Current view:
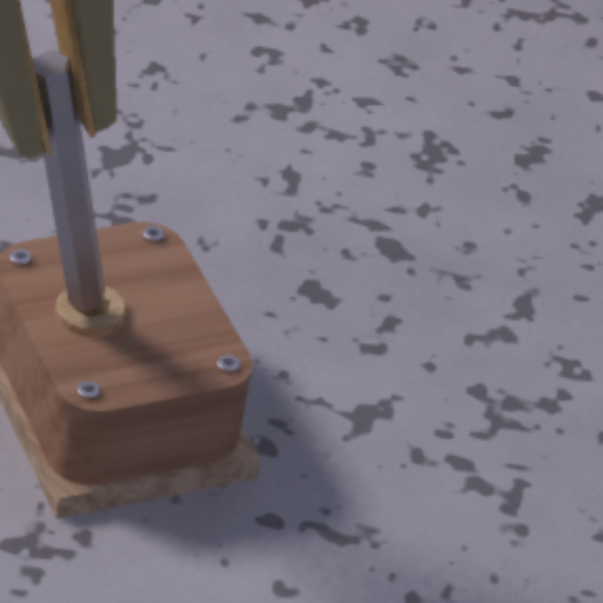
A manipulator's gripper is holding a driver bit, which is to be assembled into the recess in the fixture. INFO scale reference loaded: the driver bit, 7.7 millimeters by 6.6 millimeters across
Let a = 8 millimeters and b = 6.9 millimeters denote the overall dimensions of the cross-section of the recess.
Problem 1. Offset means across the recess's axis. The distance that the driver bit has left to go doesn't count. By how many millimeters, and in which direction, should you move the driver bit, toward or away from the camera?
2.7 mm away from the camera
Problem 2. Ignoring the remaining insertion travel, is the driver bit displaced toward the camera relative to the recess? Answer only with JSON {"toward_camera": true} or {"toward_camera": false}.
{"toward_camera": true}
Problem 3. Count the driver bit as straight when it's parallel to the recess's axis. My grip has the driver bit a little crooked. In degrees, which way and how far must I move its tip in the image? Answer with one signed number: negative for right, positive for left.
10°
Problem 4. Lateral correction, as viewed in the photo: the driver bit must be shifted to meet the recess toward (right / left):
Right
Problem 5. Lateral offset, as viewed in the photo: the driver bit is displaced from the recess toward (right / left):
Left
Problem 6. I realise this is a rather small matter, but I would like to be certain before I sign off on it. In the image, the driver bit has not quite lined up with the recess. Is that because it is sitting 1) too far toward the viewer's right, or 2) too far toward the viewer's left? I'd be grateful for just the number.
2
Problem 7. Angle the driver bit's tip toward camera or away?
toward
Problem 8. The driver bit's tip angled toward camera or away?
away
